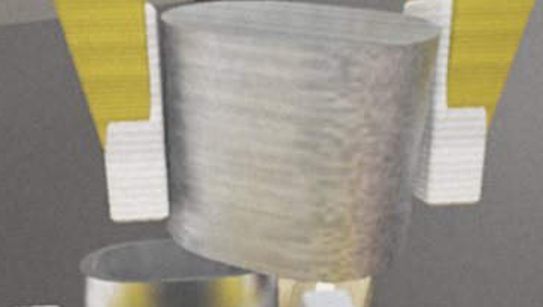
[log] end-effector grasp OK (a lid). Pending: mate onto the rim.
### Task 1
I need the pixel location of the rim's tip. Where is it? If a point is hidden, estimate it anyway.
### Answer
(180, 257)
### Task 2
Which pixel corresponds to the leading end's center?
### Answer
(284, 230)
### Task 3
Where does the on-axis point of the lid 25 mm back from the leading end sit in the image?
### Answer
(296, 50)
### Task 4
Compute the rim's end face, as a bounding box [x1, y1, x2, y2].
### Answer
[80, 236, 278, 283]
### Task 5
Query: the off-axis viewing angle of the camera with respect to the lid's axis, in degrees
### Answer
64.2°
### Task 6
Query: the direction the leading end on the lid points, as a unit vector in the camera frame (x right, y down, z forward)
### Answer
[-0.02, 0.85, 0.52]
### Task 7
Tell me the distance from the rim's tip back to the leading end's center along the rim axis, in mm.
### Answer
3.4 mm
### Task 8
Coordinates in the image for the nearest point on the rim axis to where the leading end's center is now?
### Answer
(178, 235)
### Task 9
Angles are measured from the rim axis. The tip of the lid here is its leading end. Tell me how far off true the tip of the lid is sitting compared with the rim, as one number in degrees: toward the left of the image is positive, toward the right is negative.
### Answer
2.8°
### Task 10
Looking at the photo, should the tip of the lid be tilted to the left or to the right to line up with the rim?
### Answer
To the right.
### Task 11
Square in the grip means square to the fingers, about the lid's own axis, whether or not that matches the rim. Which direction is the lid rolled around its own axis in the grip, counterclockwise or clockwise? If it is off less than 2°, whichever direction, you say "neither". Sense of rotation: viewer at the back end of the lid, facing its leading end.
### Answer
Clockwise
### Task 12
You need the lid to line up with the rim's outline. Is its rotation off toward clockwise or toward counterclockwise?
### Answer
It's off toward clockwise.
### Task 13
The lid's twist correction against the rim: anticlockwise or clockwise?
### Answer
The twist correction is anticlockwise.
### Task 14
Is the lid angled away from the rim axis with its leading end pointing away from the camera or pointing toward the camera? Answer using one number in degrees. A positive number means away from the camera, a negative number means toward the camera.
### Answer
11.4
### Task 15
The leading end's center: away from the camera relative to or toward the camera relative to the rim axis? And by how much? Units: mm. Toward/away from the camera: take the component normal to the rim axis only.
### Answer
Away, 0.9 mm
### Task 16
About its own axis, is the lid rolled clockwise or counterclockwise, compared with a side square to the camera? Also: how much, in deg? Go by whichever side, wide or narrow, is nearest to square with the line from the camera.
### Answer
Clockwise, 21.1°
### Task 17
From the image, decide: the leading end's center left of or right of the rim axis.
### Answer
Right
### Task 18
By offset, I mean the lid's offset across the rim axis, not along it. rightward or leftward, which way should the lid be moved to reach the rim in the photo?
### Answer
leftward
